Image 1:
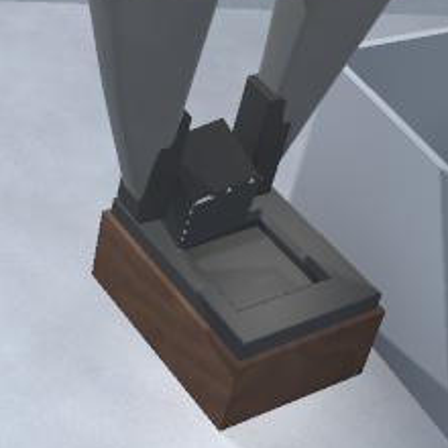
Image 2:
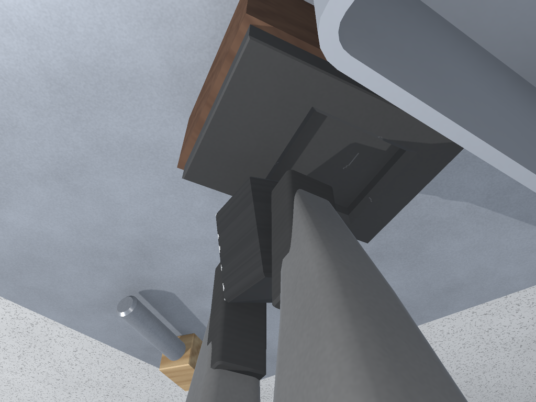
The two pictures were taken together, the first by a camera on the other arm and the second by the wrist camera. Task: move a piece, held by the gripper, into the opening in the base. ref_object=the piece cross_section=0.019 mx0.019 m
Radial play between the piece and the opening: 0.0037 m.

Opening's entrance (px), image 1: [250, 257]
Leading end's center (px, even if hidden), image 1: [193, 208]
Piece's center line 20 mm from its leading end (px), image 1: [205, 167]
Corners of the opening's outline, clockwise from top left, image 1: [179, 239], [260, 213], [322, 276], [239, 306]
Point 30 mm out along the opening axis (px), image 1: [275, 166]
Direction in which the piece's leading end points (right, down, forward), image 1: [-0.05, 0.48, 0.88]
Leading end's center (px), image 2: [265, 199]
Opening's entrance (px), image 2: [333, 172]
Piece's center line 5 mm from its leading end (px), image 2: [268, 217]
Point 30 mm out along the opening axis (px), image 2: [345, 266]
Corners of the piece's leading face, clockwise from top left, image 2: [250, 176], [314, 186], [277, 217], [218, 211]
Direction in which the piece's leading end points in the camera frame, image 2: [-0.14, -0.89, 0.44]
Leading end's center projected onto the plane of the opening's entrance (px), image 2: [266, 177]
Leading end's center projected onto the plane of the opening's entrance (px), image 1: [187, 231]
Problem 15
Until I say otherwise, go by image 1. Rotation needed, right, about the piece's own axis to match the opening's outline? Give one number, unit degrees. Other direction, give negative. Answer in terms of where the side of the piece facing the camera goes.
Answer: +3
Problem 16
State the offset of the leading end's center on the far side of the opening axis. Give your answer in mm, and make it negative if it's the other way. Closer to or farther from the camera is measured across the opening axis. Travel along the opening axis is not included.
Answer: +4
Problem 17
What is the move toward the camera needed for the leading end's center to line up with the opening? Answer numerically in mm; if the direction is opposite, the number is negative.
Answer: +4
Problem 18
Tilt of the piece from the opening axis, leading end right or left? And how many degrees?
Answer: Left, 3°
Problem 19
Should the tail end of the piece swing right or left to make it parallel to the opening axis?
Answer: Left
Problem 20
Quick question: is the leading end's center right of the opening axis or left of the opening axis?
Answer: Left
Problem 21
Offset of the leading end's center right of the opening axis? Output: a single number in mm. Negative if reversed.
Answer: -17
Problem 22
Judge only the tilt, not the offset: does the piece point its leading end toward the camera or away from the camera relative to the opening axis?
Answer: Away
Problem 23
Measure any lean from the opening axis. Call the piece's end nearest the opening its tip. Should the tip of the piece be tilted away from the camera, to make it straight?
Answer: No
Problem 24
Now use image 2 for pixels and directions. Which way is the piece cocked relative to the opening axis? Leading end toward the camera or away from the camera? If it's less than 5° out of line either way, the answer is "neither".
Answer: Toward
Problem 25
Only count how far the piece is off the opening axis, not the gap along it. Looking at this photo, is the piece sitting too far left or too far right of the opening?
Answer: It's sitting too far left.
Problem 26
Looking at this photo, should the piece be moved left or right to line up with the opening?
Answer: It should be moved right.
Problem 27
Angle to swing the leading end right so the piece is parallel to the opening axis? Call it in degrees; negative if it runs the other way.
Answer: +8
